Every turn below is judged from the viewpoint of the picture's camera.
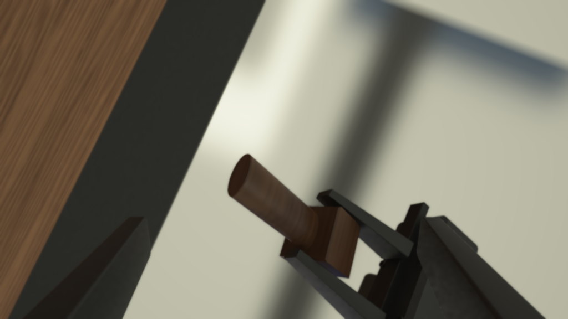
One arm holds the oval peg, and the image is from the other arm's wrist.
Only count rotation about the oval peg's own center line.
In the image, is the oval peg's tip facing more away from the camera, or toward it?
toward
